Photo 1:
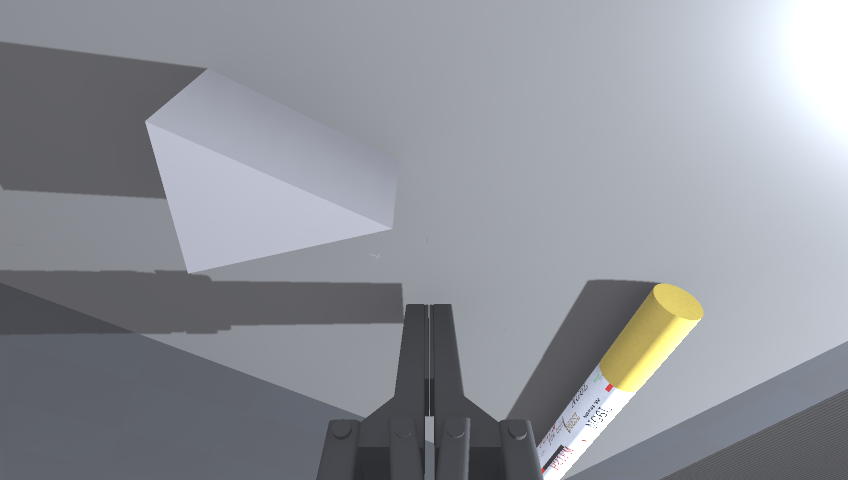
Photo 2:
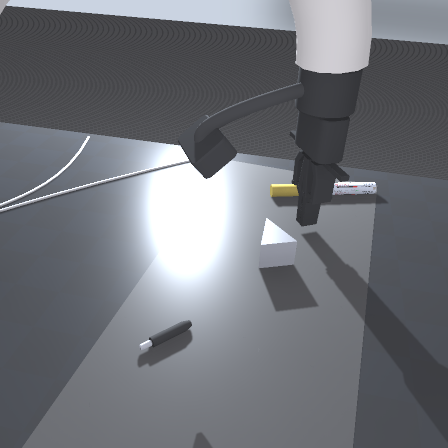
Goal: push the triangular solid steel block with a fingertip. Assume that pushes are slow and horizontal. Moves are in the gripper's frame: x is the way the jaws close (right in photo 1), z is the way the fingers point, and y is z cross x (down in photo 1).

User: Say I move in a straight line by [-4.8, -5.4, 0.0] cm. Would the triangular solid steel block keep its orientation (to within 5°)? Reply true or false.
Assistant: false

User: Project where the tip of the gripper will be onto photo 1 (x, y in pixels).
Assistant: [245, 188]

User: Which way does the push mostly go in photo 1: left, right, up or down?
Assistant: left

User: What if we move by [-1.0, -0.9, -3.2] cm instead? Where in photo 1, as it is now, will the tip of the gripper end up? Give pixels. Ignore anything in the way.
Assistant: [390, 395]

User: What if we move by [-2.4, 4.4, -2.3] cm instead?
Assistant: [362, 456]

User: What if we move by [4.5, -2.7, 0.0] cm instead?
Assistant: [579, 265]
